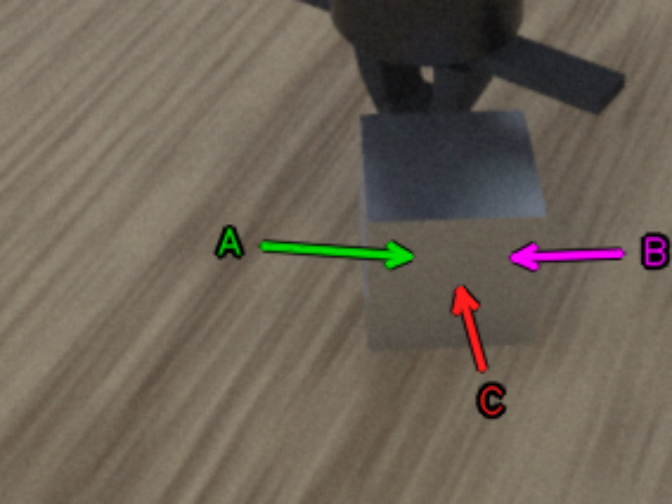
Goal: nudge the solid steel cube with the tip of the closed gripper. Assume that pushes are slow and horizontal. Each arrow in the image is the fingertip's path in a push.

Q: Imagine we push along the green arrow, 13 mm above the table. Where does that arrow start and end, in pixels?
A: From (264, 246) to (408, 256)

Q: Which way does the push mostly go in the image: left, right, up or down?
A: right

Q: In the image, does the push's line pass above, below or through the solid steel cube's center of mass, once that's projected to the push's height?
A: Through it

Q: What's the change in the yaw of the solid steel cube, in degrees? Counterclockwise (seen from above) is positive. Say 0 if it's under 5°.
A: 0
